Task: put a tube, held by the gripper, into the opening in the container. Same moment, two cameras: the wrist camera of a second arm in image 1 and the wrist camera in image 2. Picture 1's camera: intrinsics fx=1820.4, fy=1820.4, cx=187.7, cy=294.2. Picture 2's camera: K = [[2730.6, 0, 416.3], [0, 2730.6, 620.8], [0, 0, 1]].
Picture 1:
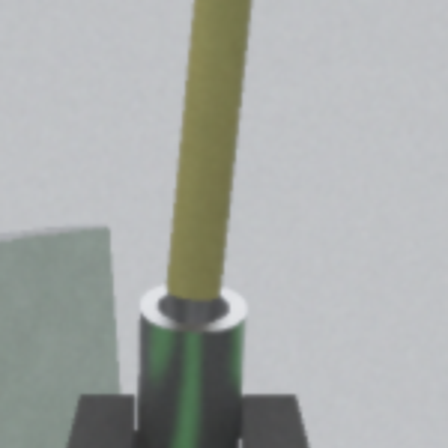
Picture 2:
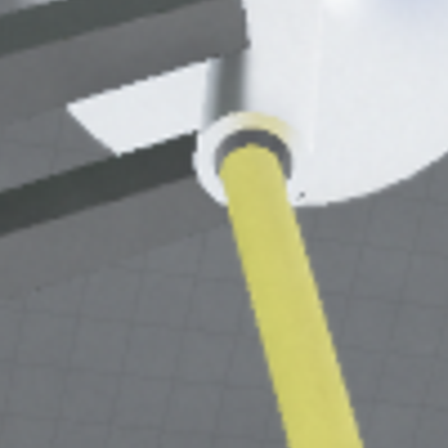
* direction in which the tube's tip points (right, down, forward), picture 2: [-0.19, -0.65, 0.73]
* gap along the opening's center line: 1.8 mm
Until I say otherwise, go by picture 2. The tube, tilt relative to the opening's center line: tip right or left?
left
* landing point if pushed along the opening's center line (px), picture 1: (192, 307)
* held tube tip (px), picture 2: (250, 172)
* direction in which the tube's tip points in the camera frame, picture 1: [-0.10, 0.95, 0.28]
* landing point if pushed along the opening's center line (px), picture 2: (251, 162)
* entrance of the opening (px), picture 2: (253, 162)
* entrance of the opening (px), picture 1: (193, 306)
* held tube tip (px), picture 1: (193, 291)
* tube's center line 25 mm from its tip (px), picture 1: (218, 48)
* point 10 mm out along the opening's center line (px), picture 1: (197, 218)
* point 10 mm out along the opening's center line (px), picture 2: (247, 220)
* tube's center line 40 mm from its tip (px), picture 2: (320, 427)
